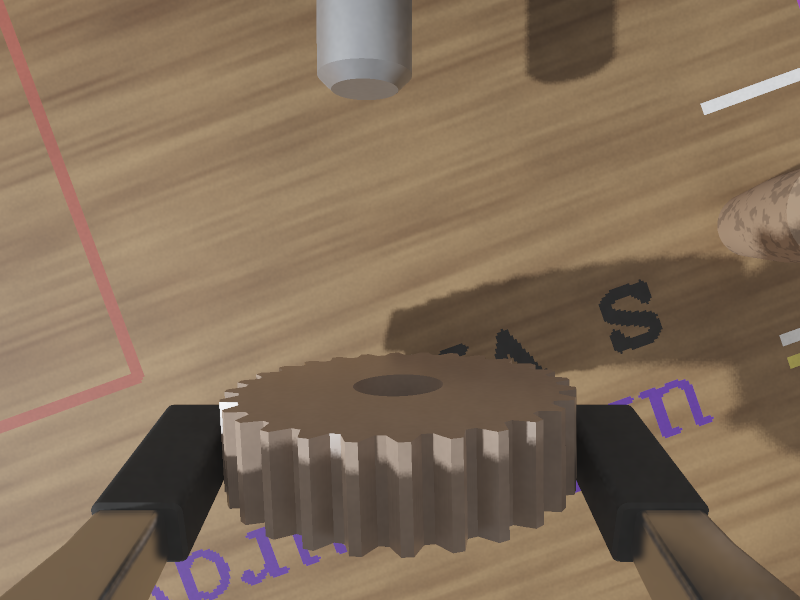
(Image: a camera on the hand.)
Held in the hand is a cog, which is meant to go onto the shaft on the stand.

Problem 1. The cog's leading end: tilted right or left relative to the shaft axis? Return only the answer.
Left
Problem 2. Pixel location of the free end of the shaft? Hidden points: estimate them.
[364, 89]
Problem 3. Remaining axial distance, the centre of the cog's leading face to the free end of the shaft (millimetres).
43.8 mm
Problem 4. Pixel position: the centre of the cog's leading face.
[398, 384]
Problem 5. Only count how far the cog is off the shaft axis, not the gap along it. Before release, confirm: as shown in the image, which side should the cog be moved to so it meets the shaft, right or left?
Left
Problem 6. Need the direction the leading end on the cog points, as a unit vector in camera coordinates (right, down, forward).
[-0.03, -0.99, -0.10]
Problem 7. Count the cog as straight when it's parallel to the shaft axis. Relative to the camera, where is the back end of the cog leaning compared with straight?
Away from the camera
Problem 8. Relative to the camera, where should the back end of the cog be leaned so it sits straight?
Toward the camera
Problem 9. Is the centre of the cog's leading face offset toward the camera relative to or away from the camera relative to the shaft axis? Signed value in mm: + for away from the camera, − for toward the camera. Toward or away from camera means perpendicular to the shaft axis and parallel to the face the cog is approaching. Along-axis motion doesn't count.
4.2
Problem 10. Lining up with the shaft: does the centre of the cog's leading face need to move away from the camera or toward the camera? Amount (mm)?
Toward, 4.2 mm
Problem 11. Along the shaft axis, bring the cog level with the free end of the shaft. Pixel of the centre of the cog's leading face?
[398, 99]
